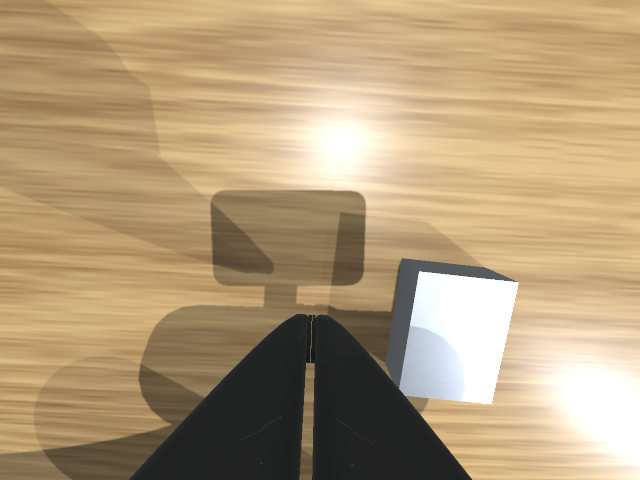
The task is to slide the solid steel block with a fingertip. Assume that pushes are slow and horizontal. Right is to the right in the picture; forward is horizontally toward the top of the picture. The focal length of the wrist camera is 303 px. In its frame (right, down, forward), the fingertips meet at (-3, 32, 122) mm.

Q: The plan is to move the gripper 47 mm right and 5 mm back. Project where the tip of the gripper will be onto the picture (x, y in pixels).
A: (426, 331)

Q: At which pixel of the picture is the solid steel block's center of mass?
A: (444, 327)

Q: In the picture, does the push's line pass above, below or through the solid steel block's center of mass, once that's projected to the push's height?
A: Through it

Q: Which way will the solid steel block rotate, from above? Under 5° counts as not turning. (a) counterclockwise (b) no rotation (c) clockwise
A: b
